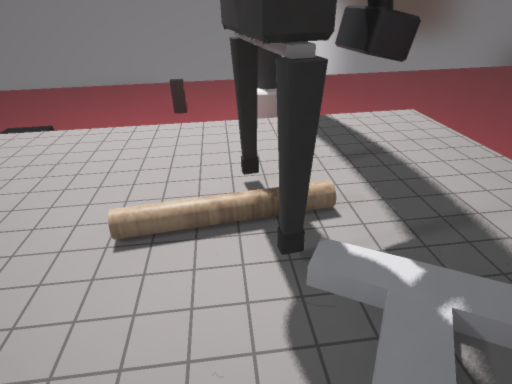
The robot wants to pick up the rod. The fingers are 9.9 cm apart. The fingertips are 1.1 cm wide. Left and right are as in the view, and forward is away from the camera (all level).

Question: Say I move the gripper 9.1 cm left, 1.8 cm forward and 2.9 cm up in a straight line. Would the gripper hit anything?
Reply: No.
